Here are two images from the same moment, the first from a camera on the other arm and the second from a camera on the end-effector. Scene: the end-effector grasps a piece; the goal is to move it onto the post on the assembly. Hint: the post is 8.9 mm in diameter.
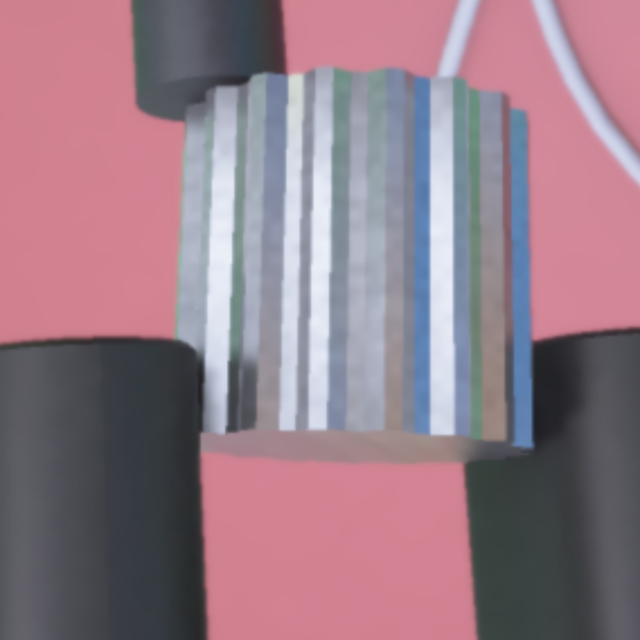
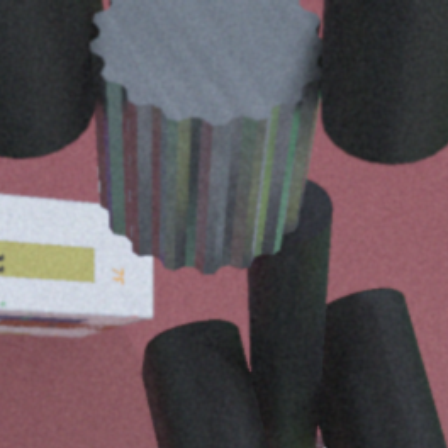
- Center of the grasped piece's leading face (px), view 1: [355, 124]

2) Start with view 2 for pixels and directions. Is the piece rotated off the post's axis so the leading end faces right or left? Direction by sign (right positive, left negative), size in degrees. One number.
-5

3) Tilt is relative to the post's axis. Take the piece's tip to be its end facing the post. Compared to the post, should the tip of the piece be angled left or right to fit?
Right.
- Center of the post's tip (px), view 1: [212, 100]

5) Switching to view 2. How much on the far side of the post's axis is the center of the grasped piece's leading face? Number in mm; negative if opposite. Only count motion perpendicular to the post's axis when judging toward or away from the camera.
1

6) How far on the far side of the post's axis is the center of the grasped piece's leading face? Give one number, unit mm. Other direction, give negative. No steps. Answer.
1
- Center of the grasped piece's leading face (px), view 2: [201, 194]
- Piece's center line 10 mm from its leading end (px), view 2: [205, 119]
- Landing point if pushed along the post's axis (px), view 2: [201, 202]

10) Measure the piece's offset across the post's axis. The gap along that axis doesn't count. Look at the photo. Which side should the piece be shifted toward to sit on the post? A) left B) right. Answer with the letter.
B

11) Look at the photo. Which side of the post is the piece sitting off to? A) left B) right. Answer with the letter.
A
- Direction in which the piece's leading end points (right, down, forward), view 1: [0.03, -0.97, 0.25]
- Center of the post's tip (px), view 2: [289, 208]
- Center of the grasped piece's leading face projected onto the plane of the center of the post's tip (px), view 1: [353, 107]
